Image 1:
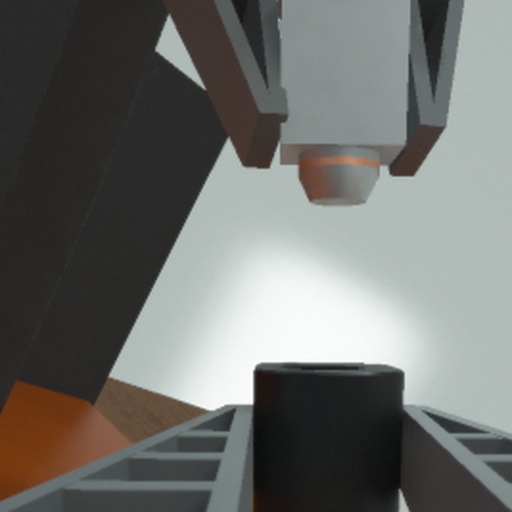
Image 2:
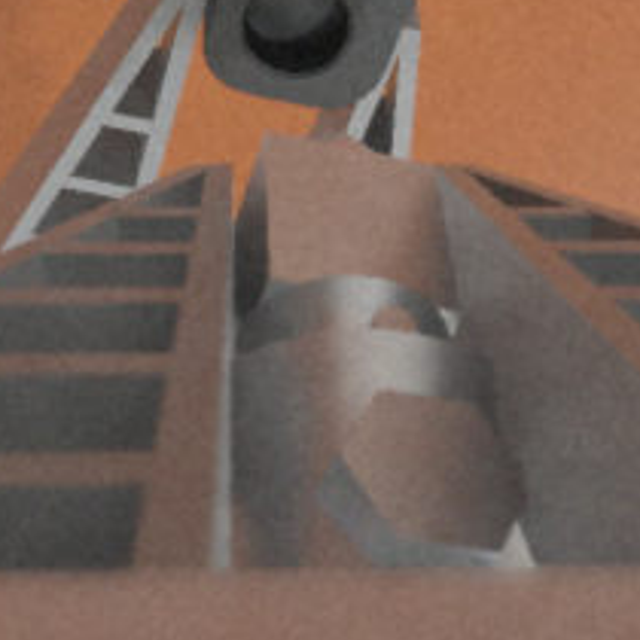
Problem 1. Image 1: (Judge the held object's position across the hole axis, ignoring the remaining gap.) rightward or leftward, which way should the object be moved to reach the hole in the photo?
leftward

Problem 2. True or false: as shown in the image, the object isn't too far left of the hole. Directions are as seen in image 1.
True

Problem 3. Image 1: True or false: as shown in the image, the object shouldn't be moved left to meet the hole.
False
